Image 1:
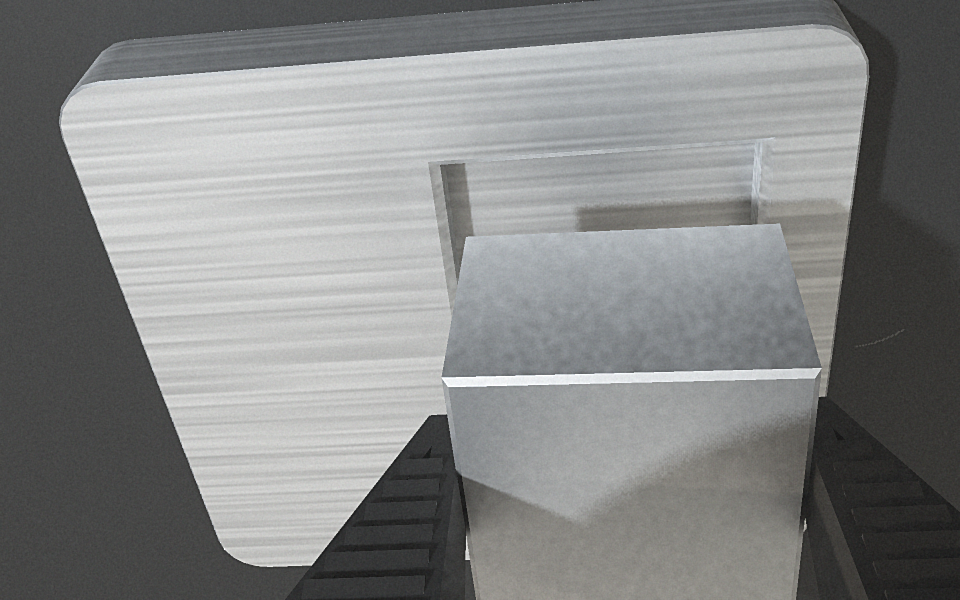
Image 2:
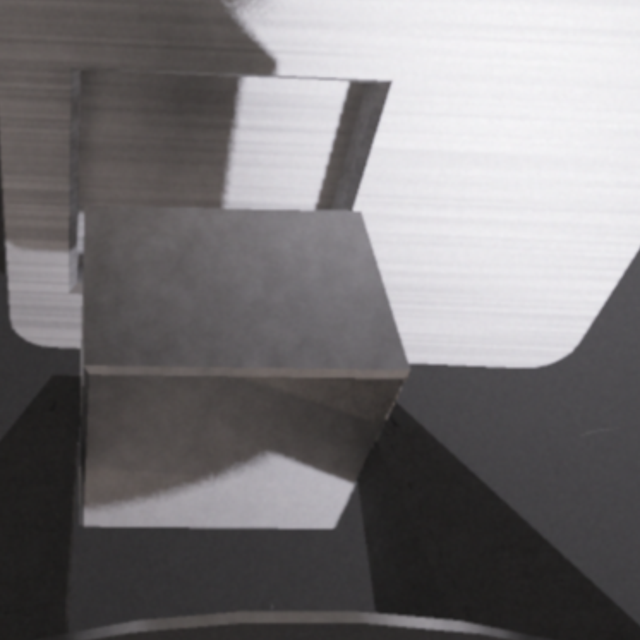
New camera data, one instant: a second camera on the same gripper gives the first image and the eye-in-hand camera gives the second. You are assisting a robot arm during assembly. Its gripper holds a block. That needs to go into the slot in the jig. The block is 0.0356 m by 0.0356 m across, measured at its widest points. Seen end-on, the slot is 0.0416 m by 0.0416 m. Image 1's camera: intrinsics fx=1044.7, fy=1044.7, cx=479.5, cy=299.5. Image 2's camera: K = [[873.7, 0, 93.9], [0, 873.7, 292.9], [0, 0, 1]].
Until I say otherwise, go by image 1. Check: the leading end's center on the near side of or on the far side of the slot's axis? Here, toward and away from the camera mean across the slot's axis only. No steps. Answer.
near side
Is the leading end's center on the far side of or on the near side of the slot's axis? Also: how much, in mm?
3.7 mm to the near side
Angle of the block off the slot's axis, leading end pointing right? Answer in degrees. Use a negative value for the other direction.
+2
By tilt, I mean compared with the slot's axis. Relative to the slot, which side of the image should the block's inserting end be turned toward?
Left
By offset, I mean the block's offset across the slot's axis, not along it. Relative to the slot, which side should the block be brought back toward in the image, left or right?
Left
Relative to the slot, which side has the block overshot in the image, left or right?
Right
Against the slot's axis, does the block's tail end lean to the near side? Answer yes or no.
yes
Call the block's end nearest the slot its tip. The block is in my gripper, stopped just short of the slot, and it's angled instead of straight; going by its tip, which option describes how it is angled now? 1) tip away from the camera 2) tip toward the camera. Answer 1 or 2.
1
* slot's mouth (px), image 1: (604,287)
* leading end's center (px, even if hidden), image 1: (623,349)
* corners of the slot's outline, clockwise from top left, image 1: (439,169), (764,147), (747,389), (473,403)
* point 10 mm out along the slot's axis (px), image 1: (608,333)
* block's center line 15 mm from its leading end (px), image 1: (627,431)
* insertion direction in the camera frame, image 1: [0.04, -0.61, 0.79]
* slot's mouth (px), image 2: (211,199)
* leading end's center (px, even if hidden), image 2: (206,297)
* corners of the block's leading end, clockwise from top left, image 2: (89,206), (354,211), (300,371), (84,369)
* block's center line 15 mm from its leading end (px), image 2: (216,382)
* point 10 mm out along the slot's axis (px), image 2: (216,242)
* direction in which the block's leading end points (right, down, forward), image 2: [0.00, -0.74, 0.67]
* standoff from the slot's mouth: 17.9 mm
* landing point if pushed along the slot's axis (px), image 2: (199,217)
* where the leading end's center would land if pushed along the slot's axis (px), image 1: (614,265)
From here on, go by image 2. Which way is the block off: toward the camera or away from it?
Away from the camera, 3.4 mm.
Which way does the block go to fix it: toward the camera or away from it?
Toward the camera, 3.4 mm.
